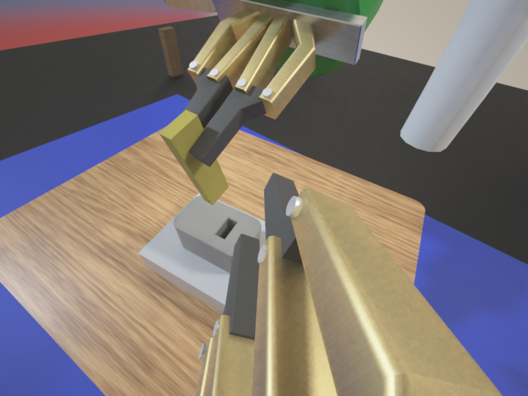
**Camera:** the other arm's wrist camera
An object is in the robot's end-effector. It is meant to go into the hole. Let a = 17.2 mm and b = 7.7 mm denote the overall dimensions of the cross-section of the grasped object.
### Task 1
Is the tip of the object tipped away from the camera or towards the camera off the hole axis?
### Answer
Away
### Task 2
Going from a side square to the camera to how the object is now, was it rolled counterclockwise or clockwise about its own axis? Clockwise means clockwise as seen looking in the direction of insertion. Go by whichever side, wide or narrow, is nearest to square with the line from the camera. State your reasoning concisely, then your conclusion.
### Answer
Across its tip, its midline runs from (208, 202) to (224, 184)
Square to the camera, that would run from (205, 199) to (228, 187)
So it's rolled about 25° counterclockwise
Answer: Counterclockwise
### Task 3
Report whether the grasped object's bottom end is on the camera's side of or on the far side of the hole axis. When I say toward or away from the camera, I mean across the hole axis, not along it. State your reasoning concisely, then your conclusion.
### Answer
Tip at (216, 193), hole at (226, 227)
Gap along the axis ≈ 37.3 mm
Pushed straight in, it lands at (221, 225)
Its miss has a component of 3.1 px away from the camera
Scale that way ≈ 1.03 px/mm
Offset = 3.1 / 1.03 = 3.0 mm
Answer: Far side
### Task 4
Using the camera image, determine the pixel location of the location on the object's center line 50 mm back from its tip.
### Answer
(187, 140)
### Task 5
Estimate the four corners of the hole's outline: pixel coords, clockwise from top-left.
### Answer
(228, 217), (237, 221), (224, 238), (215, 233)
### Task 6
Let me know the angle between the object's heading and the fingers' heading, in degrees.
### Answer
77°
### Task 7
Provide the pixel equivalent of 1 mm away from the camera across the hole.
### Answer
1.0
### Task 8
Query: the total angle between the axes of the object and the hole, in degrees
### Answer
15°
